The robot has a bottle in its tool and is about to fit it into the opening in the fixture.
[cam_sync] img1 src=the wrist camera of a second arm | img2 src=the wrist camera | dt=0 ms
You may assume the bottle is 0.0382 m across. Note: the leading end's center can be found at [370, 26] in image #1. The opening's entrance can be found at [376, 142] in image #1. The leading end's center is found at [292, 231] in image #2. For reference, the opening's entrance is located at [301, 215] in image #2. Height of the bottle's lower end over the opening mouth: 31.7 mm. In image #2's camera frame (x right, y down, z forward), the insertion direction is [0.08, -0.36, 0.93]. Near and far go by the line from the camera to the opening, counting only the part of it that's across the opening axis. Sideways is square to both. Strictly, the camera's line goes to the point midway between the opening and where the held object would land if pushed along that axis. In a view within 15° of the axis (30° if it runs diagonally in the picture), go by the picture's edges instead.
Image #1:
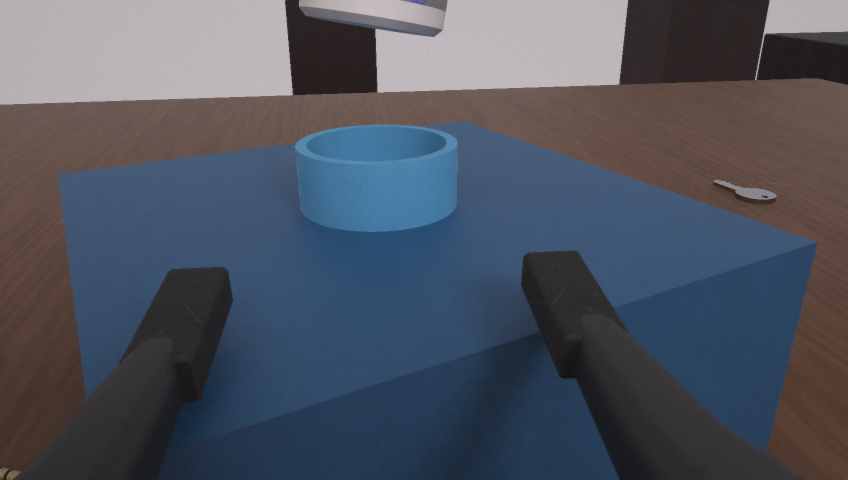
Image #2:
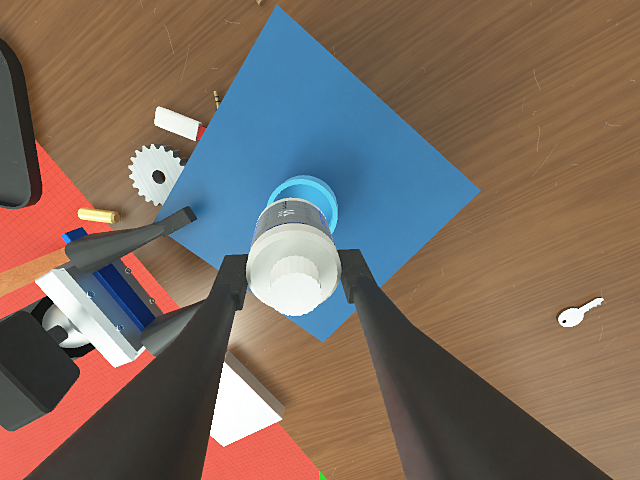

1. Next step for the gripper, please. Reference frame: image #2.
Tilt the bottle's rear end 11° left, pivoting on its leading end. Move the bottle 1.0 mm right. Then slide it straight in.
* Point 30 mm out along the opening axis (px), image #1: [373, 32]
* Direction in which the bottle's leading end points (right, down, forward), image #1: [-0.15, 0.95, 0.27]
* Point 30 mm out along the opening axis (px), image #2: [294, 230]
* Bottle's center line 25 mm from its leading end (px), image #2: [293, 253]
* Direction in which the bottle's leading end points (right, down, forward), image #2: [-0.08, -0.45, 0.89]
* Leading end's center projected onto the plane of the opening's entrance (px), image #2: [299, 215]
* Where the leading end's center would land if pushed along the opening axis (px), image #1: [375, 143]
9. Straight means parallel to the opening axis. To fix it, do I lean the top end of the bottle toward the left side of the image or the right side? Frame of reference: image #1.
Left side
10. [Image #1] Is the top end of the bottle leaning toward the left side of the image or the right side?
Right side
